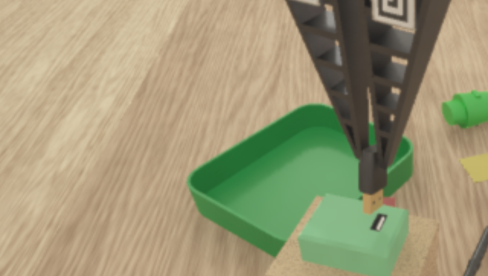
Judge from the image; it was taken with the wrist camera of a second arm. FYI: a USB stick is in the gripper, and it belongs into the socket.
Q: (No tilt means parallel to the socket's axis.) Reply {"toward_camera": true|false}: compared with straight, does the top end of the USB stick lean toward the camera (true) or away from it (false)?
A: {"toward_camera": false}
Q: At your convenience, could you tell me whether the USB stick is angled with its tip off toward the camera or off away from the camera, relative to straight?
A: Toward
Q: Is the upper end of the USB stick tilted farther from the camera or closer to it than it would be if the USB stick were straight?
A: farther
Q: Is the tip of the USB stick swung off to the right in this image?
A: No.
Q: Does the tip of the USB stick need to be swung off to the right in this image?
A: Yes.
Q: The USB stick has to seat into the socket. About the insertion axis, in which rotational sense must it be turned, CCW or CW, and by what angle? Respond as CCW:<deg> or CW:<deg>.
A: CCW:13
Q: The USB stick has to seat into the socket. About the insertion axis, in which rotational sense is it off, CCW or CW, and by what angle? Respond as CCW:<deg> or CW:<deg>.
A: CW:13
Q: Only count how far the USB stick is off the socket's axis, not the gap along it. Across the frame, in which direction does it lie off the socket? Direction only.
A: left
